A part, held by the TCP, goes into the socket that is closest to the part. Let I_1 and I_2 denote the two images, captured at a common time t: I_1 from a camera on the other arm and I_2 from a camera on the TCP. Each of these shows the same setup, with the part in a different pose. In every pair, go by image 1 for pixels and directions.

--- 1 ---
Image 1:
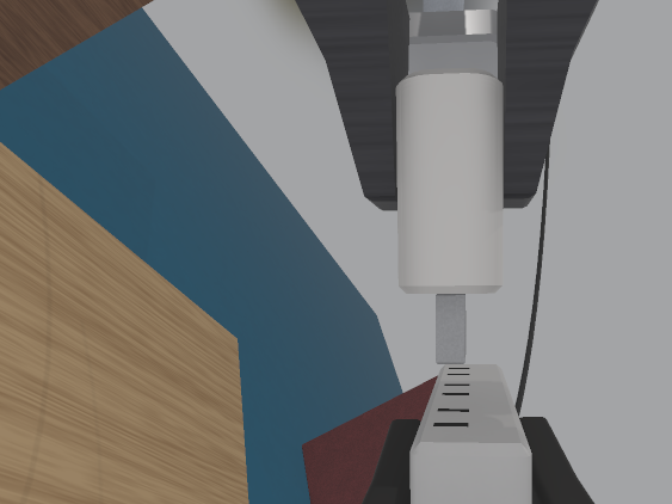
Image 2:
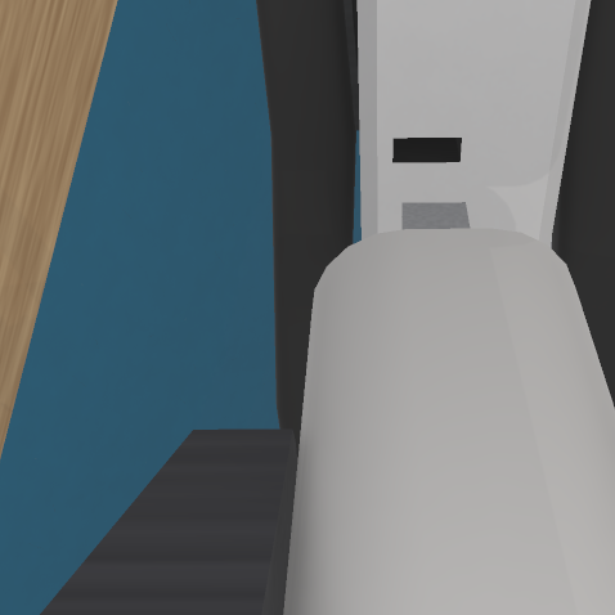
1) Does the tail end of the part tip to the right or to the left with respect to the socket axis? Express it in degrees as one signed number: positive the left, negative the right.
0.0
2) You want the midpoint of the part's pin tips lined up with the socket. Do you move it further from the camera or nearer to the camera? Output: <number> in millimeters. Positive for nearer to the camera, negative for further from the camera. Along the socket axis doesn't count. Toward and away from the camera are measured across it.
0.0
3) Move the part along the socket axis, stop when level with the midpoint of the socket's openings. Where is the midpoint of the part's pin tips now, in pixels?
(452, 417)
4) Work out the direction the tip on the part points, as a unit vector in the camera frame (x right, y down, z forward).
[0.01, 1.00, 0.07]

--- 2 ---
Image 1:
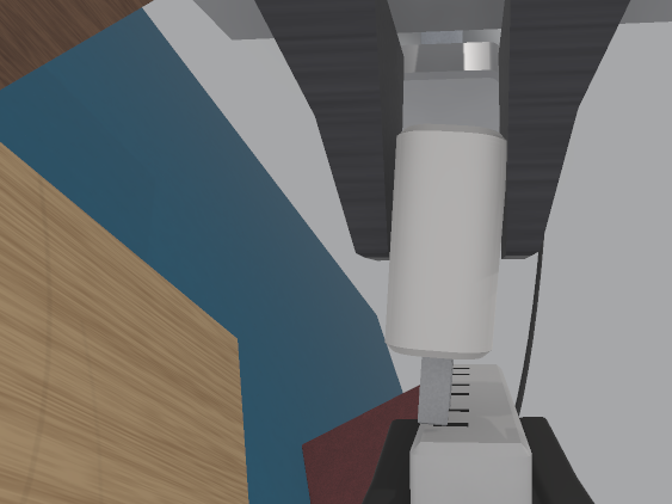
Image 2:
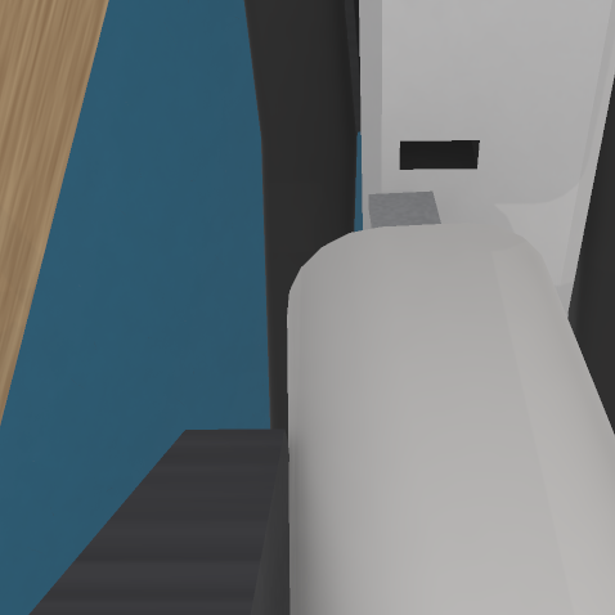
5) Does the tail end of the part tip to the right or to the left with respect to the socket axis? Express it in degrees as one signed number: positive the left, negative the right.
-4.4
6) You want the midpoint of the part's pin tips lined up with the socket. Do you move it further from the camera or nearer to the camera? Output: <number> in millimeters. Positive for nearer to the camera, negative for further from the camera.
-3.4
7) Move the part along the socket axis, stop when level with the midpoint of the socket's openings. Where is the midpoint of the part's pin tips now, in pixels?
(434, 421)
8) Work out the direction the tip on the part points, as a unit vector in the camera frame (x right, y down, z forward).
[-0.07, 0.99, 0.11]
